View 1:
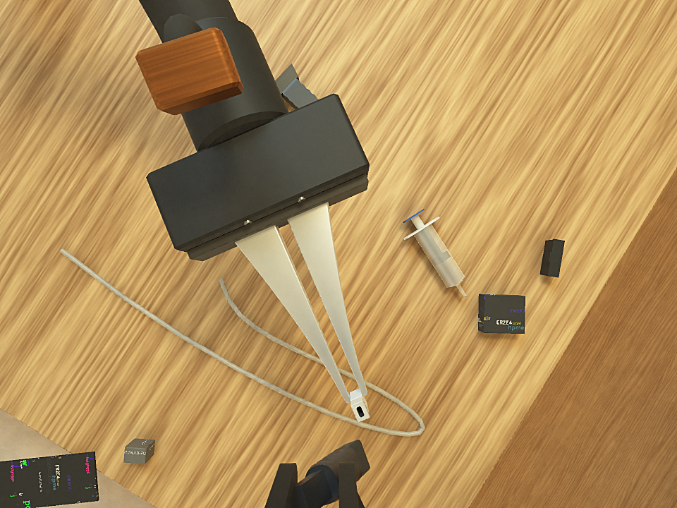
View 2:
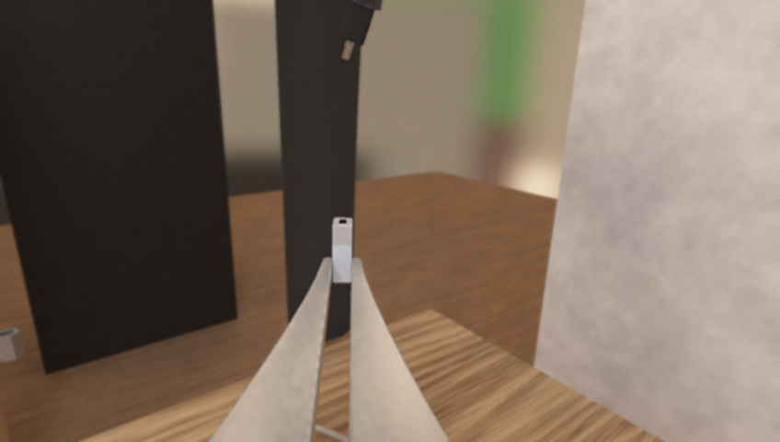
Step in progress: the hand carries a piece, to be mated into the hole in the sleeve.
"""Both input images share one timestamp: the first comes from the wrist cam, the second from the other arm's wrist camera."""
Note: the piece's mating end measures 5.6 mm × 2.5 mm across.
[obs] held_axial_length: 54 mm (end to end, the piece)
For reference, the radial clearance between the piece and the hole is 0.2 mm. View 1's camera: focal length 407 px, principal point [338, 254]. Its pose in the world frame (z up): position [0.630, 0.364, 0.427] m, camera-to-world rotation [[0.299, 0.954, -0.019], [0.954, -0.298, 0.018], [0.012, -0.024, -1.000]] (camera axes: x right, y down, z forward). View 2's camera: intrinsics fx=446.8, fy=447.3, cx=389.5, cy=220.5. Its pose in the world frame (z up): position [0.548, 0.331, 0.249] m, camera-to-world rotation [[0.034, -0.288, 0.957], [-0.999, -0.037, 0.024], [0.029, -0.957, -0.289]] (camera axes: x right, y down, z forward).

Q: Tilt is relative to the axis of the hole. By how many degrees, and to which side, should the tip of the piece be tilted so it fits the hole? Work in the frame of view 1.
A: 21° to the left
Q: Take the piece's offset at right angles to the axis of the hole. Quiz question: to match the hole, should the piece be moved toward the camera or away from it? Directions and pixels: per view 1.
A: Away from it
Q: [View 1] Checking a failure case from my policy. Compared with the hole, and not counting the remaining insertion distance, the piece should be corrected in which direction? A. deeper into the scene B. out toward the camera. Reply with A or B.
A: A
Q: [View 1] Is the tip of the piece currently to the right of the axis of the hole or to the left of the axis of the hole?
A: left
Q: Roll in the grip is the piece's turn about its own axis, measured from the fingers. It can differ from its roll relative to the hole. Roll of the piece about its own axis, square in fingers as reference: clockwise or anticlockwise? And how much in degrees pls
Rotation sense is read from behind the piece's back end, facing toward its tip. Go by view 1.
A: anticlockwise, 22 degrees
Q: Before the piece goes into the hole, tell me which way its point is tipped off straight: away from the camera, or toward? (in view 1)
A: Away
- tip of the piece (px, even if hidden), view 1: [361, 452]
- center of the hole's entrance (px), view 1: [360, 411]
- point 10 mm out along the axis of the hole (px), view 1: [361, 418]
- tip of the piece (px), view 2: [345, 56]
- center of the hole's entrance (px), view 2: [342, 221]
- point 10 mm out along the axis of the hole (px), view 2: [343, 196]
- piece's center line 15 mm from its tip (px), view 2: [359, 11]
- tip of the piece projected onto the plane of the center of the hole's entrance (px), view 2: [343, 226]
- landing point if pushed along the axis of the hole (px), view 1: [355, 402]
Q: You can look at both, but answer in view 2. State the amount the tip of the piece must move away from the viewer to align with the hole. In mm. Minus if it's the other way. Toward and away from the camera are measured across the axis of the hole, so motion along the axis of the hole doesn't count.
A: 6
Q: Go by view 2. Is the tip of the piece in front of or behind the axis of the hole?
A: in front
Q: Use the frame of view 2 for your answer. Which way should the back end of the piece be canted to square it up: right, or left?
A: It should be canted left.
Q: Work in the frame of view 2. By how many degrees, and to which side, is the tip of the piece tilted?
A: 17° to the left
